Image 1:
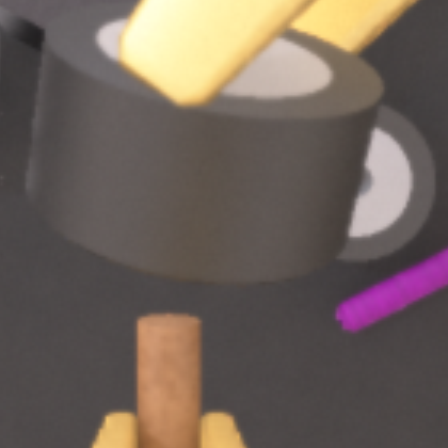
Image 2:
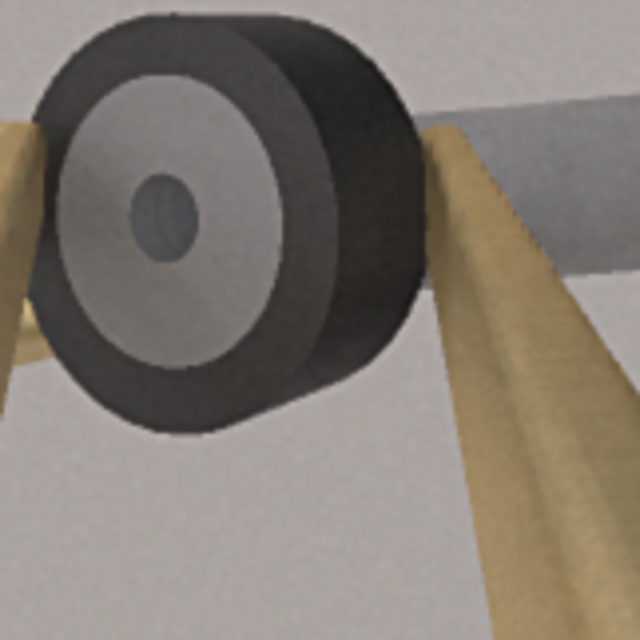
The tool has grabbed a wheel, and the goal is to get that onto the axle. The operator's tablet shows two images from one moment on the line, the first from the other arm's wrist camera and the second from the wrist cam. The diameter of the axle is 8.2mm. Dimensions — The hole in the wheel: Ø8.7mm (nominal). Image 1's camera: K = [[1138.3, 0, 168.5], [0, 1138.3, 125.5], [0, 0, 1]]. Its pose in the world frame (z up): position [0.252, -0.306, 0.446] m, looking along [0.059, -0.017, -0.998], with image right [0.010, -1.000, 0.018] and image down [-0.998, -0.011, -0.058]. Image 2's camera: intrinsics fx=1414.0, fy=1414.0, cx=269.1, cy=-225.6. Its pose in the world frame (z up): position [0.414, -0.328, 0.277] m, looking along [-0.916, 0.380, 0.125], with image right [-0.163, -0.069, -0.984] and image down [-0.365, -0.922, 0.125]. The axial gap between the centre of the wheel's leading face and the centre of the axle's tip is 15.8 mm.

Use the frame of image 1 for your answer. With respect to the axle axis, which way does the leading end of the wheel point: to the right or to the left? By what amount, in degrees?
9° left

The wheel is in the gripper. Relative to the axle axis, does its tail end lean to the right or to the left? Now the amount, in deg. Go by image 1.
9° right

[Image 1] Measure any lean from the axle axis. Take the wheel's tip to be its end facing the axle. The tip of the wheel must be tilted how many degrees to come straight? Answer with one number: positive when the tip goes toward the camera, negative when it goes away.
+19°

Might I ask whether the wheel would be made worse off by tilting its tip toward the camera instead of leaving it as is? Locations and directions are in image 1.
No

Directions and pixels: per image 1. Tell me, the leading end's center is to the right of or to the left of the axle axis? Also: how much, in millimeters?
2 mm right

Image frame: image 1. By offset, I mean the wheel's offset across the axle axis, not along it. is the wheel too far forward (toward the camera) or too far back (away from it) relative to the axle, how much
too far forward, 6 mm
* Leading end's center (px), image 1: [187, 206]
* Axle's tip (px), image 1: [169, 320]
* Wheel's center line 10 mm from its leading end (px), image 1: [200, 133]
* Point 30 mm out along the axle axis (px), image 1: [169, 93]
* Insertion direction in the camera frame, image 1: [0.00, 1.00, 0.04]
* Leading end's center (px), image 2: [273, 197]
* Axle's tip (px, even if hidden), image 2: [353, 186]
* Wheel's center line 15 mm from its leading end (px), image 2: [195, 212]
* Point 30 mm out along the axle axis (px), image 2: [293, 157]
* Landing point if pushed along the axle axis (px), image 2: [307, 210]
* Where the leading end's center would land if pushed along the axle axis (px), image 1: [187, 330]

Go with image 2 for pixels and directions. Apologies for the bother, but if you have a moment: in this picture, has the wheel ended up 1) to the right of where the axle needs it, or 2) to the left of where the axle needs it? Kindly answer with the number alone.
2

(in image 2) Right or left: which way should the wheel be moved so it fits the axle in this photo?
right

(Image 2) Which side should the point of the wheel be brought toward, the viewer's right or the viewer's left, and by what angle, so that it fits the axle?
The viewer's left, 18°

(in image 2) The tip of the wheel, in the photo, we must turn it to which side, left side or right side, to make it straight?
left

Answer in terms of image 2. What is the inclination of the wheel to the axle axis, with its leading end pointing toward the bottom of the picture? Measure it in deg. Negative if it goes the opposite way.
-10
